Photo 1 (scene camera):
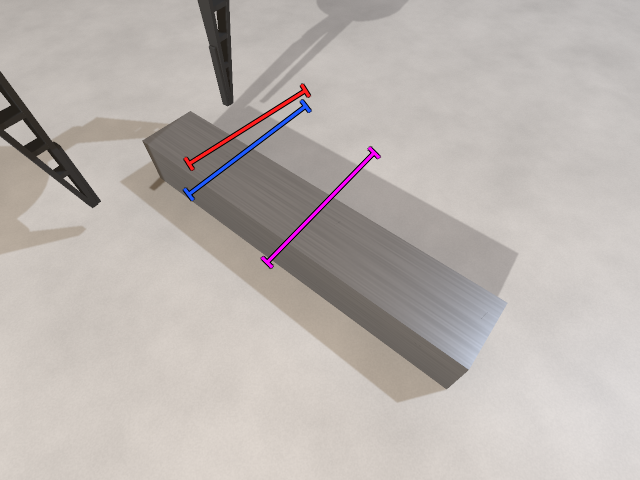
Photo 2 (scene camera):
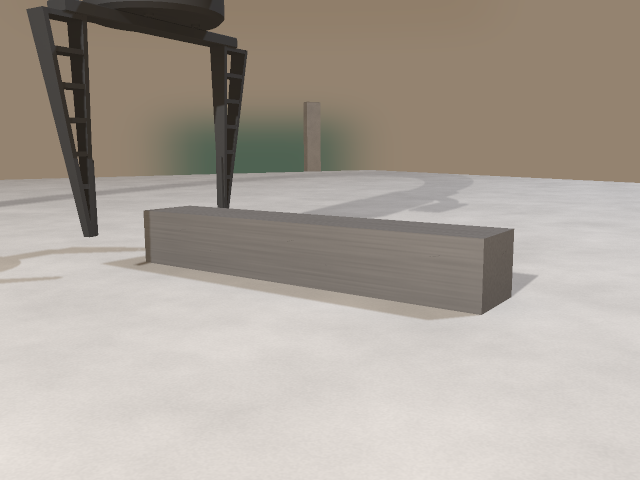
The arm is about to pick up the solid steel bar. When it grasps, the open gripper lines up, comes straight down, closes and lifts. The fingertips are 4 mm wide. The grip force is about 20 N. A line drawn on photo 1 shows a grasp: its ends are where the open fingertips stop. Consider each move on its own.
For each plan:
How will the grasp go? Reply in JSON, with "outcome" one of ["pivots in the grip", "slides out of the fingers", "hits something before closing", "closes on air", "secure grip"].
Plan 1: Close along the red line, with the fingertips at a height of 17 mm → {"outcome": "hits something before closing"}
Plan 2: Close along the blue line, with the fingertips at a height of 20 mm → {"outcome": "pivots in the grip"}
